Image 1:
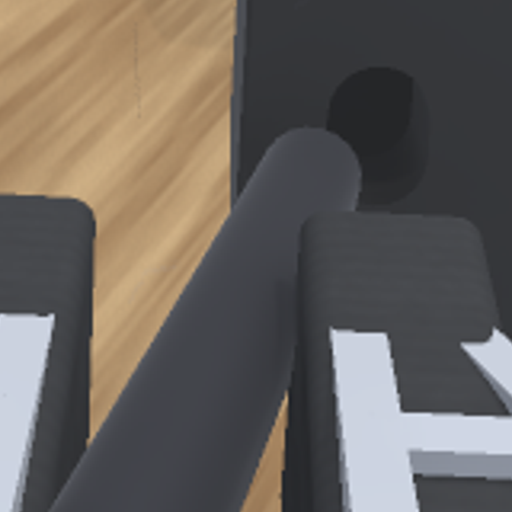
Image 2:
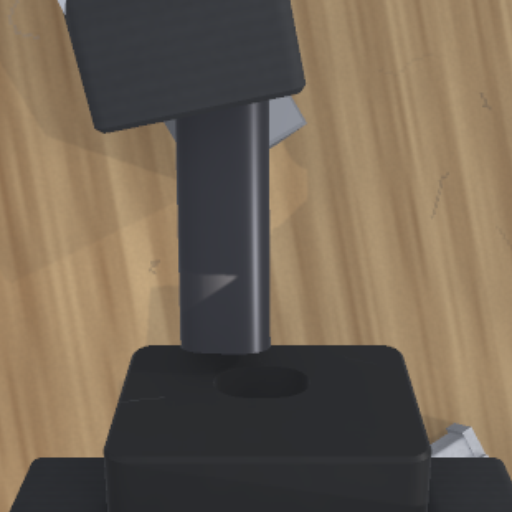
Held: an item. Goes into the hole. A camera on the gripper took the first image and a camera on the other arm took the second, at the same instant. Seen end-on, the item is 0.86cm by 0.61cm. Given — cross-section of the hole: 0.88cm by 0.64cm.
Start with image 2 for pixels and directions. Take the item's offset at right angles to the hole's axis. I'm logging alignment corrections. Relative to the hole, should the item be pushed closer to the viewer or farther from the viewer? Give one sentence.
It should be pushed closer to the viewer.
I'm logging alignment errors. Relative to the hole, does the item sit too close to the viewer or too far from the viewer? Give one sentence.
It sits too far from the viewer.
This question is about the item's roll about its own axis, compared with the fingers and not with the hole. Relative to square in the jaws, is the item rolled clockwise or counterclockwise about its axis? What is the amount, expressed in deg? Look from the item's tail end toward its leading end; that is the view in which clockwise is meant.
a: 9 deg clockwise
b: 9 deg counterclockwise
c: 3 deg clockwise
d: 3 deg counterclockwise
a
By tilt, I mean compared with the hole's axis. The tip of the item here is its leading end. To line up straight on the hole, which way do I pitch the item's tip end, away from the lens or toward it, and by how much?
Away from the lens, 10°
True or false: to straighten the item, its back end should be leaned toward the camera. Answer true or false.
true
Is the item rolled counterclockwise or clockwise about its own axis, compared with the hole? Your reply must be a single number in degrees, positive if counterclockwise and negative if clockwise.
-9
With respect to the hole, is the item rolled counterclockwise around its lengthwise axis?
no
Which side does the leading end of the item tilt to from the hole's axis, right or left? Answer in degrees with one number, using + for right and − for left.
0
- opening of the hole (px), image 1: (377, 136)
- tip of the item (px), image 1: (306, 194)
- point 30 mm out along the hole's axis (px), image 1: (428, 310)
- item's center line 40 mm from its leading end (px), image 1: (167, 480)
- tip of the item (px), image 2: (225, 345)
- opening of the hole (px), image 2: (261, 381)
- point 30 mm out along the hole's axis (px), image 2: (260, 45)
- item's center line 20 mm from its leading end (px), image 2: (222, 131)
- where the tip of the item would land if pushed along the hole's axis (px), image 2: (225, 361)
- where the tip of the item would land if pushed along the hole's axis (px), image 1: (305, 186)
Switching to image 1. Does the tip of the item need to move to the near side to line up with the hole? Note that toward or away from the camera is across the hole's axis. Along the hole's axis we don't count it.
yes
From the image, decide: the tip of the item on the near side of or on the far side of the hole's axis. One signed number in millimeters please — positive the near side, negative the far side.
-2.2
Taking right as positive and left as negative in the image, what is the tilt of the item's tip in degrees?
10°
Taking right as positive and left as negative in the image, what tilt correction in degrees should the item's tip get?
-10°
